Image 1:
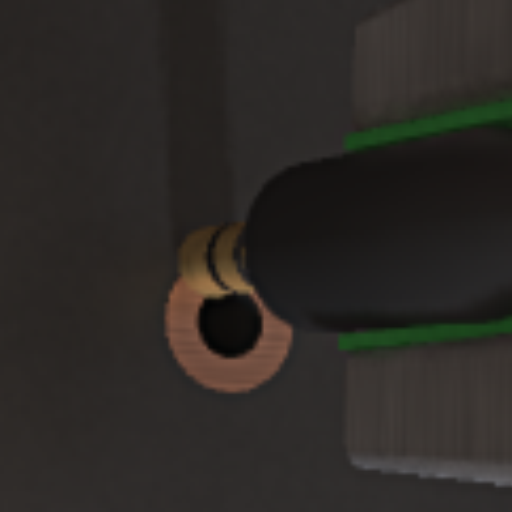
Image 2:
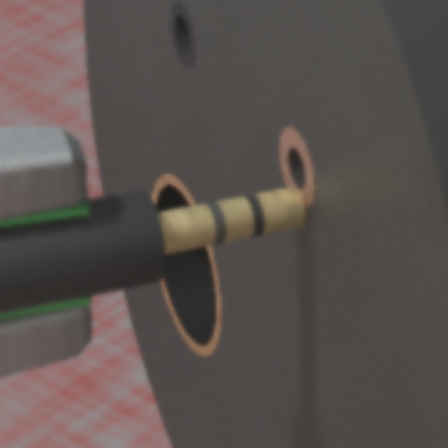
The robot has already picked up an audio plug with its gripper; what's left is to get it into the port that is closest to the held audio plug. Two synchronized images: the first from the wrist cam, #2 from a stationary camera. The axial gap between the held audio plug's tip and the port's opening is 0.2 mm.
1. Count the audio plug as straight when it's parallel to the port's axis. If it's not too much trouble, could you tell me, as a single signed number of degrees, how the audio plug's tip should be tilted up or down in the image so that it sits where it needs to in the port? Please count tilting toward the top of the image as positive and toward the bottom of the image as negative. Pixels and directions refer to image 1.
-2°
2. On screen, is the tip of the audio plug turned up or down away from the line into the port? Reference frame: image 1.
up
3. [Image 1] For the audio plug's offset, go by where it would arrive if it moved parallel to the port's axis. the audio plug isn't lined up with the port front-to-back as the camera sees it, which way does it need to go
back, away from the camera
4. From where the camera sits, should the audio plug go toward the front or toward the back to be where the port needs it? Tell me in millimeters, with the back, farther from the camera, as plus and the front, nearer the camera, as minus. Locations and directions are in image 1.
+0.7 mm
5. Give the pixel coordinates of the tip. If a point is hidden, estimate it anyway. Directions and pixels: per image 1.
(206, 262)
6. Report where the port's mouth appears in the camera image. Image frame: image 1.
(229, 322)
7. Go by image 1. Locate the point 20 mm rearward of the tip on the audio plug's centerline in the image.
(376, 240)
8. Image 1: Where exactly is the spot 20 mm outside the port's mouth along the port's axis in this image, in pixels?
(400, 290)
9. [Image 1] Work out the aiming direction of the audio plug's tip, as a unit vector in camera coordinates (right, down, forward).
[-0.44, -0.10, 0.89]
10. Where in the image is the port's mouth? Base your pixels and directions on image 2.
(297, 167)
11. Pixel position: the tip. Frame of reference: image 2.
(301, 206)
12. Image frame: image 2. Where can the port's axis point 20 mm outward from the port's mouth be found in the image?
(76, 218)
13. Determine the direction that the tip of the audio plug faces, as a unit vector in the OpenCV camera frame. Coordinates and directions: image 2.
[0.92, -0.14, 0.37]
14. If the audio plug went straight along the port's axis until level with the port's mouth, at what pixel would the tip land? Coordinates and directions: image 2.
(303, 205)
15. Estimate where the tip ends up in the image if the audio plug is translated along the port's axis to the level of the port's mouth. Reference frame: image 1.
(204, 262)
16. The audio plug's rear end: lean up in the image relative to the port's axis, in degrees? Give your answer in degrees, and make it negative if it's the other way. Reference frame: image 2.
2
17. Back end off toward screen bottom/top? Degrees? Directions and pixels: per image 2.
Toward screen top, 2°
